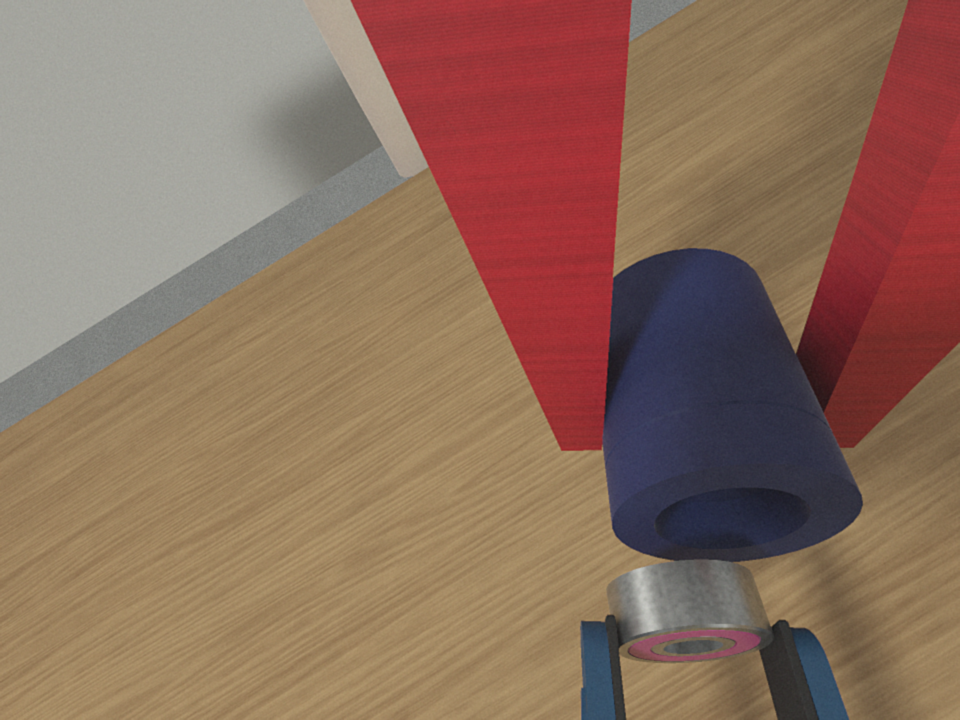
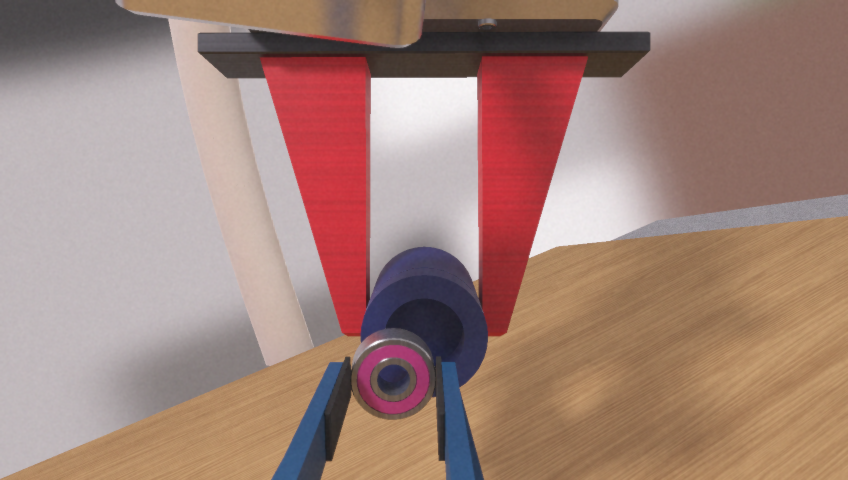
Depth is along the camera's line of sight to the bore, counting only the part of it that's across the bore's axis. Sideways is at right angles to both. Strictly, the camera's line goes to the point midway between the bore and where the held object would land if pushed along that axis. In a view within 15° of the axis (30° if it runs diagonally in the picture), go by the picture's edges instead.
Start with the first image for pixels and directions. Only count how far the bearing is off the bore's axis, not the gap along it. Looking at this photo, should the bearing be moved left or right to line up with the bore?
It should be moved right.
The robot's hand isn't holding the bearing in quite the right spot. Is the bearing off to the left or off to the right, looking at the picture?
It's off to the left.
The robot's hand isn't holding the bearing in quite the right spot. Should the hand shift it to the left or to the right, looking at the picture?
It should shift it to the right.
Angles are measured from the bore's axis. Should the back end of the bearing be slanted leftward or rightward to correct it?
It should be slanted leftward.
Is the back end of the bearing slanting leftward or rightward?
It slants rightward.
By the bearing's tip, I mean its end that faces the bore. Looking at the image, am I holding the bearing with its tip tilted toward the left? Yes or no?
Yes
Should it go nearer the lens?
Yes
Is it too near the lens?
No
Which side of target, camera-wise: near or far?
Far.
